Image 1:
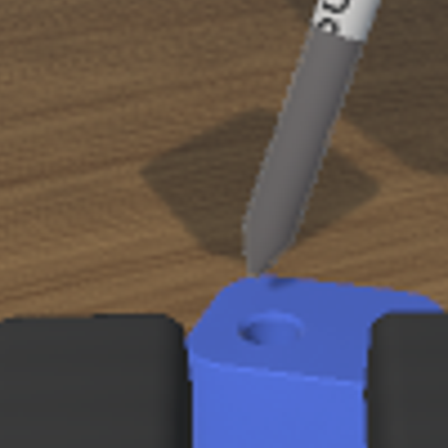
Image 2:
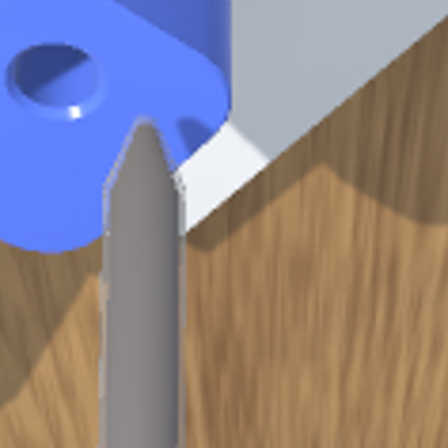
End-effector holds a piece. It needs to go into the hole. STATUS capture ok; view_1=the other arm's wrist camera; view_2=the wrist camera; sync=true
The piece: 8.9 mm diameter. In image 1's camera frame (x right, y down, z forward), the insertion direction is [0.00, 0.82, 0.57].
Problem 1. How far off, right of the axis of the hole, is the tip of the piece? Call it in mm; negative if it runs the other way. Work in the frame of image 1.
-2.7
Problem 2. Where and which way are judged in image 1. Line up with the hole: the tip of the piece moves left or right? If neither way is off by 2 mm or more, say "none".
Right
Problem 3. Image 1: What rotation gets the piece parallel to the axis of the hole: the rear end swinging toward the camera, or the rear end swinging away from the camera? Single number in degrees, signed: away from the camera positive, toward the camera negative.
-7
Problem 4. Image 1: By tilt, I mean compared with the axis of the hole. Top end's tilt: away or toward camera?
away
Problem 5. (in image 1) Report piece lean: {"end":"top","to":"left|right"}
{"end":"top","to":"right"}
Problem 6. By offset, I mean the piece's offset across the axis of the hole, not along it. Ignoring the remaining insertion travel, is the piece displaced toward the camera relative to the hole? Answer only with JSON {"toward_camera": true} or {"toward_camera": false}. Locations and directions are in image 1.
{"toward_camera": false}
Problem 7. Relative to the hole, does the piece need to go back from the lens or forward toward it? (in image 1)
Forward toward the lens, 9.5 mm.
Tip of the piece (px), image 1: (253, 277)
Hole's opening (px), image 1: (271, 328)
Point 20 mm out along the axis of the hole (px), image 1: (269, 215)
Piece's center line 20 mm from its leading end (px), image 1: (291, 166)
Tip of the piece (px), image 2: (146, 119)
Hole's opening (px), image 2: (56, 82)
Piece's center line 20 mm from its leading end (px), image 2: (143, 297)
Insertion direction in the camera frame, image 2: [0.01, -0.85, 0.52]
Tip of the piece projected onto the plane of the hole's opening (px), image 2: (146, 88)
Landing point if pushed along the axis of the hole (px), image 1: (254, 301)
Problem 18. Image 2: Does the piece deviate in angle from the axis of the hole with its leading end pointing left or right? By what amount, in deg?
1° left
